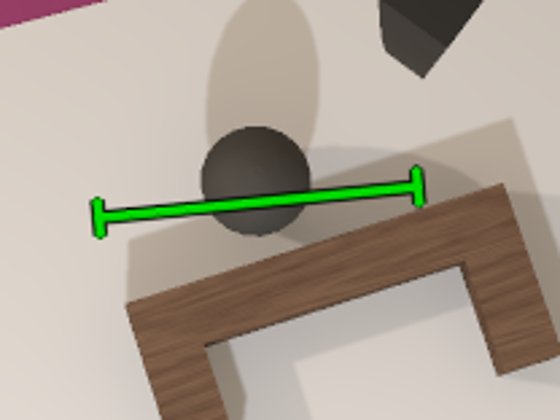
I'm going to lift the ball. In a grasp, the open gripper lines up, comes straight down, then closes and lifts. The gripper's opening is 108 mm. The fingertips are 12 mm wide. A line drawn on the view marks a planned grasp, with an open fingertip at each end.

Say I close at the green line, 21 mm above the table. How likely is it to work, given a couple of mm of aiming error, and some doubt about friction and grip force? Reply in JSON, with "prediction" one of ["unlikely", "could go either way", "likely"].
{"prediction": "likely"}
